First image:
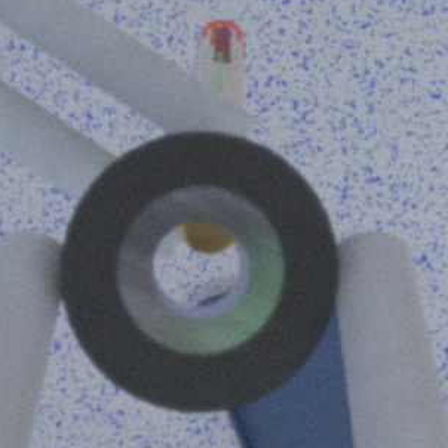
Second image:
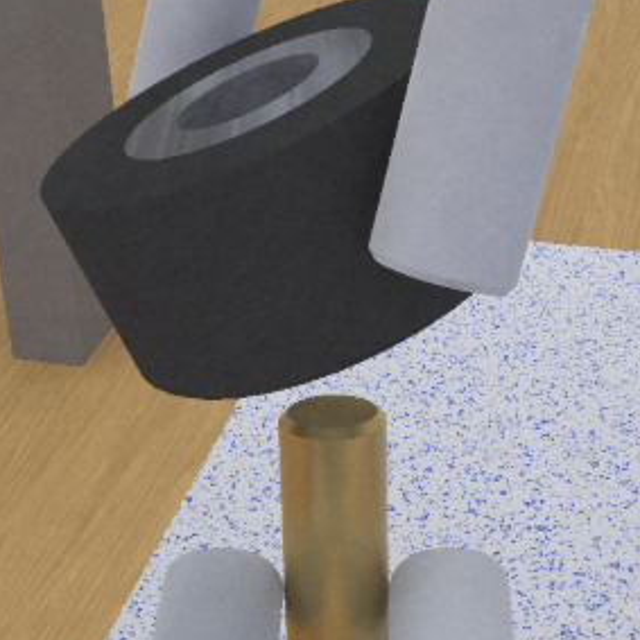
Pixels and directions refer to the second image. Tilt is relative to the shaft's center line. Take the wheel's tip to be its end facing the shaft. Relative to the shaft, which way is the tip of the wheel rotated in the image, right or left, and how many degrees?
Right, 22 degrees
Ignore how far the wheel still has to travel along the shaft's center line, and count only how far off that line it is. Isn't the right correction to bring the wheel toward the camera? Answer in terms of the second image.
No
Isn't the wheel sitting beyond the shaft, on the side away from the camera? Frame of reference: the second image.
No
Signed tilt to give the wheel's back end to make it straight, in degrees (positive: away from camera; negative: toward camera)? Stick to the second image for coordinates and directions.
+8°
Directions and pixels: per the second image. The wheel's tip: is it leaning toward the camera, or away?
away
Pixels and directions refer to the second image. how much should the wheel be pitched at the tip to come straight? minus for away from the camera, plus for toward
+8°
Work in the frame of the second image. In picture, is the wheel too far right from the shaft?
Yes
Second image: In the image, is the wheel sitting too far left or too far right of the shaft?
Right
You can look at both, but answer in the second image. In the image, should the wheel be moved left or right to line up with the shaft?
Left
